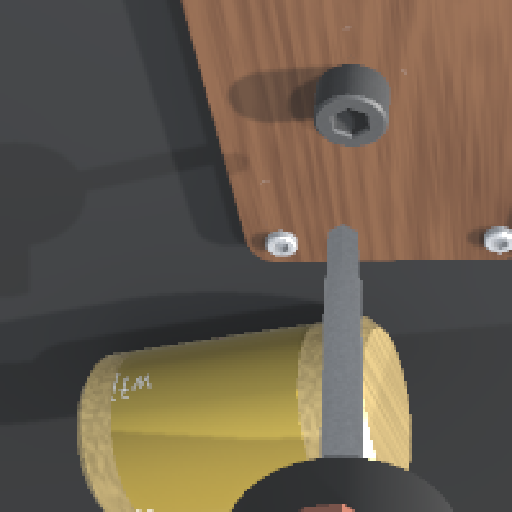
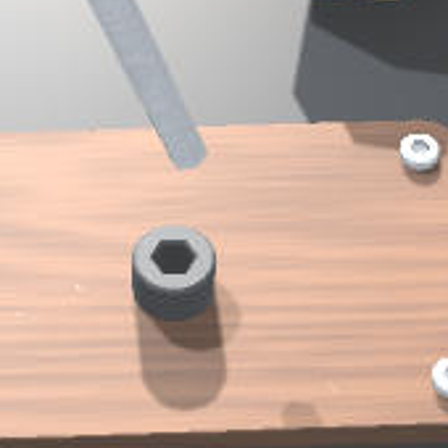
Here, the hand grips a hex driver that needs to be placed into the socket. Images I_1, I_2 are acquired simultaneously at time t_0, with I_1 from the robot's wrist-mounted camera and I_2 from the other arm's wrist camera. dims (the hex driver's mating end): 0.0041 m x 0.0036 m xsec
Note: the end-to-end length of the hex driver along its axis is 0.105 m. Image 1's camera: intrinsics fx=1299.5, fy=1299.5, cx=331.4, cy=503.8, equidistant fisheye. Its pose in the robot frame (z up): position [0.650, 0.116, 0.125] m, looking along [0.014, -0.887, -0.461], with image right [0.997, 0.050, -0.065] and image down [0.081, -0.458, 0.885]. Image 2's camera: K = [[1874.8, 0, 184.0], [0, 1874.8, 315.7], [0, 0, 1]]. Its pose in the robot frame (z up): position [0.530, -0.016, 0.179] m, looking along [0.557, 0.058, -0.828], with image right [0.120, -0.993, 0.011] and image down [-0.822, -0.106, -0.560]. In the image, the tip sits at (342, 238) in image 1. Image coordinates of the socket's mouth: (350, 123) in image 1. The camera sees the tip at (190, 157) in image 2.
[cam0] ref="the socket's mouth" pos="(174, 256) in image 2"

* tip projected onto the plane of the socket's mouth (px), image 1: (351, 131)

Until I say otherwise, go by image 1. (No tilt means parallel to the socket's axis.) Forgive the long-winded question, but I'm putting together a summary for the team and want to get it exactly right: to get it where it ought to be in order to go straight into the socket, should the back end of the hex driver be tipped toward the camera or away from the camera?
Away

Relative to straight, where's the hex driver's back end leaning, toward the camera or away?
It's leaning toward the camera.
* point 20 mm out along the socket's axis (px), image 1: (340, 246)
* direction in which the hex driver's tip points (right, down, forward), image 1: [0.01, -0.67, 0.74]

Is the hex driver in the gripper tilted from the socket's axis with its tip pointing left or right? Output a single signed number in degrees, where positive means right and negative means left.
-2
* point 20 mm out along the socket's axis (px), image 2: (175, 142)
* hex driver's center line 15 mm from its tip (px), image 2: (139, 57)
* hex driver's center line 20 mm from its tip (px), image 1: (342, 334)

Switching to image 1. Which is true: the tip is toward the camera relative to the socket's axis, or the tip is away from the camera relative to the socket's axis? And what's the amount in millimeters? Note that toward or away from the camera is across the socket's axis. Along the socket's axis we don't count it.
2 mm away

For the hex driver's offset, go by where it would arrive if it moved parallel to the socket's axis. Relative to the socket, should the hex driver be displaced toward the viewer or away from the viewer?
Toward the viewer
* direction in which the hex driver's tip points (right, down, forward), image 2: [0.33, 0.59, 0.74]
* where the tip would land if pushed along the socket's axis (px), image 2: (187, 257)
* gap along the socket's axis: 18 mm
